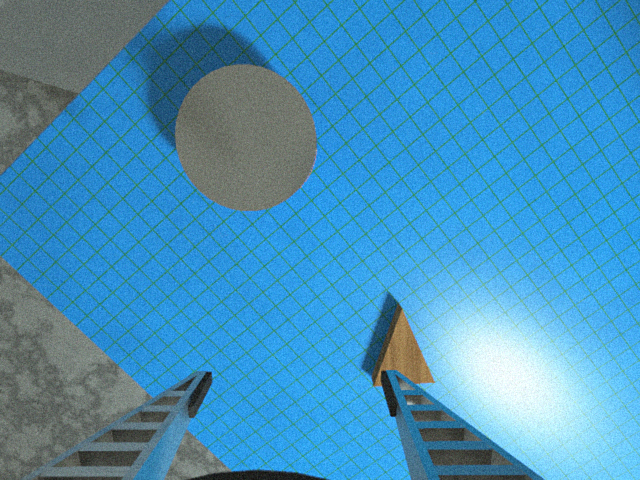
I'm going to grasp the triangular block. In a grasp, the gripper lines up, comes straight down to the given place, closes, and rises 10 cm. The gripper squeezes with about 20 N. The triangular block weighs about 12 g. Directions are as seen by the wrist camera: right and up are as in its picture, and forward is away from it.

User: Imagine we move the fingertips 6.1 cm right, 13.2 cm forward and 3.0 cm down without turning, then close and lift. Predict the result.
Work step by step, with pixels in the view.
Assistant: Open fingertips: (346, 345) and (428, 345)
Their height above the table: 0.7 cm
Way in: clear.
The fingers overlap it by 0.6 cm from their tips.
Width at the pads: 2.4 cm
Once gripped, the pads press on it about 20° from head-on.
Weight: about 12 g
Center of mass: (401, 355), 0.9 cm horizontally from the middle of where it's gripped
The pads can hold that.
Answer: It's held firmly, and lifts cleanly.

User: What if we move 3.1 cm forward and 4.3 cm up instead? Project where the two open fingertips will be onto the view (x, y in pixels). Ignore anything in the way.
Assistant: (233, 259) and (368, 258)

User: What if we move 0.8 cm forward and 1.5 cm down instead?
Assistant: (219, 405) and (376, 404)

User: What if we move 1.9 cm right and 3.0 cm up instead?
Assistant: (261, 296) and (429, 295)

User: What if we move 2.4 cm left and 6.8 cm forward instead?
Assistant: (208, 328) and (317, 328)

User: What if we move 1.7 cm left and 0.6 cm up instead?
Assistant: (168, 360) and (336, 359)

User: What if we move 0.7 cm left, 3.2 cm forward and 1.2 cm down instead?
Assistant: (218, 372) and (352, 372)
